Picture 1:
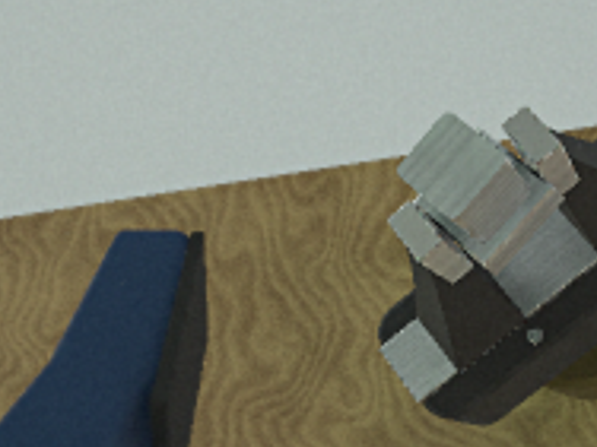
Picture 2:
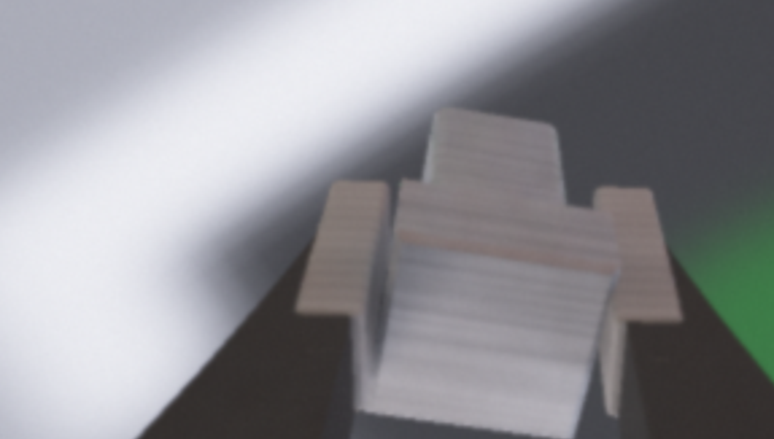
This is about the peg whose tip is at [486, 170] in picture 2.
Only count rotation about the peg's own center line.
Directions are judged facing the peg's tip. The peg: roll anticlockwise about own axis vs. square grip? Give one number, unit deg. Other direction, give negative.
9
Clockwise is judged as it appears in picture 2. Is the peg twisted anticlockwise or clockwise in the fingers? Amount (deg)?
Clockwise, 9°
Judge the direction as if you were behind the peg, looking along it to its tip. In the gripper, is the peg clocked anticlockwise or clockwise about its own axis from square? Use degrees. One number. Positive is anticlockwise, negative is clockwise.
-9
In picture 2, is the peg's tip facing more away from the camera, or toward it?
Away
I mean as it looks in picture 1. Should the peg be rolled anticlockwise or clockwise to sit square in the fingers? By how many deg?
Clockwise, 9°
